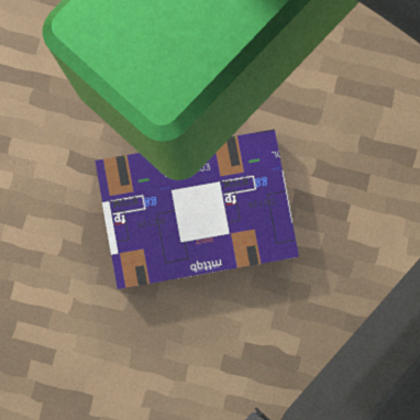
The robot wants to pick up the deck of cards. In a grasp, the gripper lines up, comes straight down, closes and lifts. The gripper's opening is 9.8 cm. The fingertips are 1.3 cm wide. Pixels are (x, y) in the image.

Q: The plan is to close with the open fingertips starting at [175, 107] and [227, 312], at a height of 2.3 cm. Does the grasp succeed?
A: No
